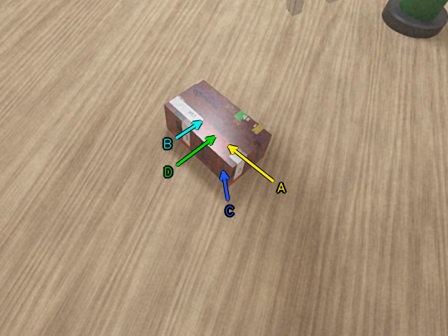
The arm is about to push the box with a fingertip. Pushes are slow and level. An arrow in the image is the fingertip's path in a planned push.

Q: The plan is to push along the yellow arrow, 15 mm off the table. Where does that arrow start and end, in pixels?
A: From (272, 180) to (229, 146)

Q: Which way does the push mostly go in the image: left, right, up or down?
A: left

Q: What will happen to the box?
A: It slides along with almost no turn.
